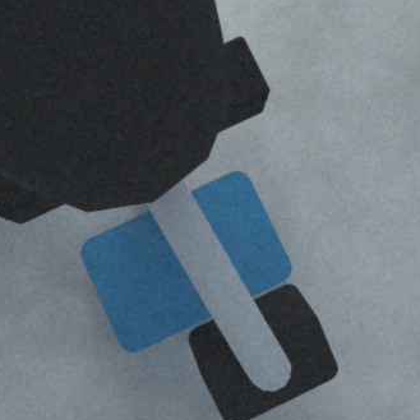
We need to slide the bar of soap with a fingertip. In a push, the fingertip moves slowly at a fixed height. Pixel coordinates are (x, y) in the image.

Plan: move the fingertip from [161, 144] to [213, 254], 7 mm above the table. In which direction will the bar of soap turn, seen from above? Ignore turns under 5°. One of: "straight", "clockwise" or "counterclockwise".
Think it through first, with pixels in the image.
In the image, it goes mostly down.
The center of mass is at [186, 261].
The push's line passes right of the center of mass.
Pushing down, right of the center of mass, turns it clockwise.
Answer: clockwise
